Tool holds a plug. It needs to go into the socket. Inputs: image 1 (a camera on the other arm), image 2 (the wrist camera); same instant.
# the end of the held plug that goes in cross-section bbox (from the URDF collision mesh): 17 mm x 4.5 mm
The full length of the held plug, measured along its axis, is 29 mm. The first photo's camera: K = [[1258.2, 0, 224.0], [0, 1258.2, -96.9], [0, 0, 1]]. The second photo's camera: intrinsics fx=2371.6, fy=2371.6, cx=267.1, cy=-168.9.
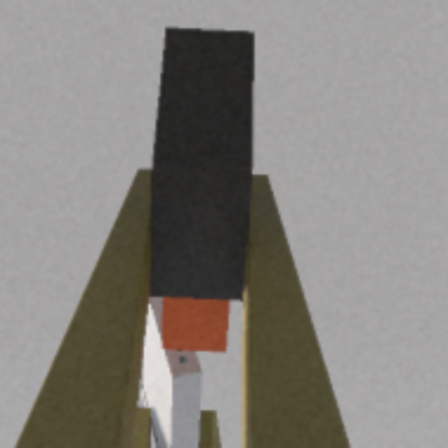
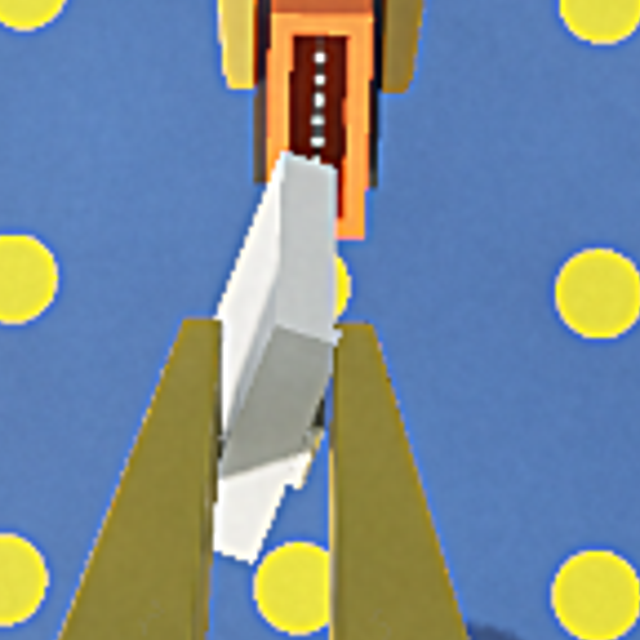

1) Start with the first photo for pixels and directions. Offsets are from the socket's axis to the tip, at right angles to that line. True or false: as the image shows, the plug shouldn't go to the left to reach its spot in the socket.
True
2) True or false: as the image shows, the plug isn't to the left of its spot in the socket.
False
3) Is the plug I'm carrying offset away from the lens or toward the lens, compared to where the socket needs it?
It's offset away from the lens.
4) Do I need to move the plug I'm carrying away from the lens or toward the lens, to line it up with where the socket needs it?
I need to move it toward the lens.
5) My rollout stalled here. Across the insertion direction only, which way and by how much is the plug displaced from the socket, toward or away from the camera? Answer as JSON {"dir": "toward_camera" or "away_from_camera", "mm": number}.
{"dir": "away_from_camera", "mm": 4.0}
